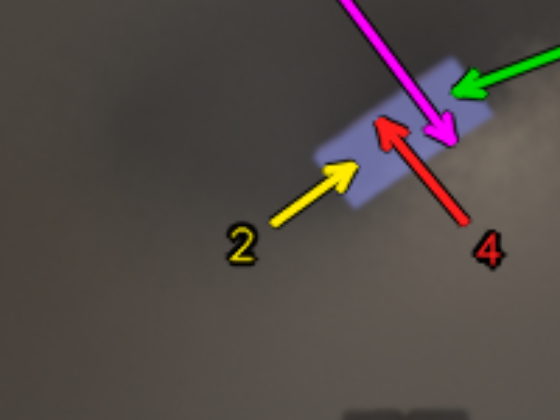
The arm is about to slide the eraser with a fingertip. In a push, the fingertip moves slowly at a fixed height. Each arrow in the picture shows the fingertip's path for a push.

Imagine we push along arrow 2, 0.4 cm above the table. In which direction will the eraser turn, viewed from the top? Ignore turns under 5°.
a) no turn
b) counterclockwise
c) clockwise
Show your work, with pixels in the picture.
The push goes from [274, 222] to [352, 166].
In the picture, it goes mostly right.
The center of mass is at [402, 131].
The push's line passes through the center of mass.
Pushing right, through the center of mass, slides it with almost no turn.
Answer: a
